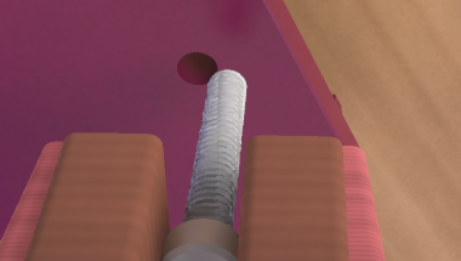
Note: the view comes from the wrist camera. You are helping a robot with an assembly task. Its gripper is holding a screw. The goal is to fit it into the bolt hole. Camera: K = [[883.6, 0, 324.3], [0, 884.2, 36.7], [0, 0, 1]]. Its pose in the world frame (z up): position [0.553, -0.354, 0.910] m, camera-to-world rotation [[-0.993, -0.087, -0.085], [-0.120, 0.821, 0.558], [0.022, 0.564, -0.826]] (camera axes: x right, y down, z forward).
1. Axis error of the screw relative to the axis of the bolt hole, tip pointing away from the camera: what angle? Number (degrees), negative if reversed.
8
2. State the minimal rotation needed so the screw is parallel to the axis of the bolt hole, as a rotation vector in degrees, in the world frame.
[-8, -1, 0]
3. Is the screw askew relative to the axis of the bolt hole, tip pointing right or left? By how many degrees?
Right, 1°
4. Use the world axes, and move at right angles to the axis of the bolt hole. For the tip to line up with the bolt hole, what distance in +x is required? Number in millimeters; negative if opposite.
4
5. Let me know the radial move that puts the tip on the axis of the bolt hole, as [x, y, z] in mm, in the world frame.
[4.4, 3.1, 0.0]
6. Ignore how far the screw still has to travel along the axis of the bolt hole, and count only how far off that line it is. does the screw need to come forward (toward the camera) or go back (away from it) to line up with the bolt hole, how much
back, 3 mm
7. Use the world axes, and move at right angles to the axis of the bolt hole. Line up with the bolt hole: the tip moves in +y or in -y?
+y
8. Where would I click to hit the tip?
(227, 85)
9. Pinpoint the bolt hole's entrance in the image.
(197, 68)
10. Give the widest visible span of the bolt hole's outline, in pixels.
41 px
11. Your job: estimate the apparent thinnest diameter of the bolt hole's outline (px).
32 px
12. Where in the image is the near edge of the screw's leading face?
(230, 69)
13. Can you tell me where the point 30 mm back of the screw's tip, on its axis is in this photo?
(206, 237)
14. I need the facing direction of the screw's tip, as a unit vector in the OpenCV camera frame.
[-0.03, -0.44, 0.90]
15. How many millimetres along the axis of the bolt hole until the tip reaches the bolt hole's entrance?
7 mm
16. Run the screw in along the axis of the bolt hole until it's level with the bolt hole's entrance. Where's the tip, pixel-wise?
(231, 53)
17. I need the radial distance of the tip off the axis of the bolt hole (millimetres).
5 mm
